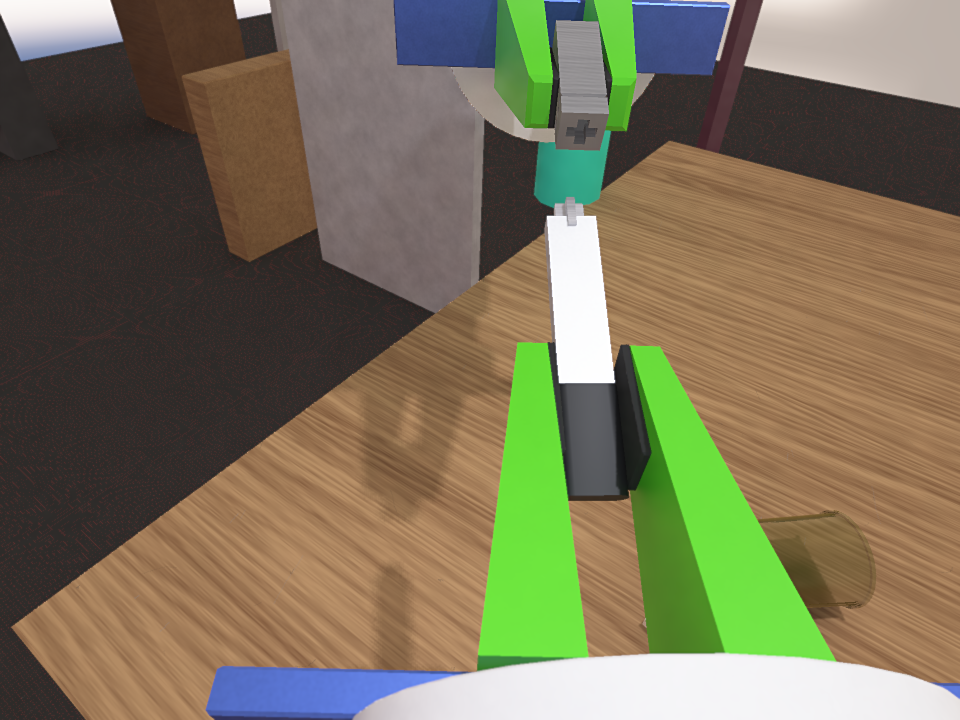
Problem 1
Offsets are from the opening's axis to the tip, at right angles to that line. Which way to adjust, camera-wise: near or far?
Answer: Near.
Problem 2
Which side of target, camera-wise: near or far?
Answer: Far.
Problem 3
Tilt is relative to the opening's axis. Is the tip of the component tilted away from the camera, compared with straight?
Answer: No
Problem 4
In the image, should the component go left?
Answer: No
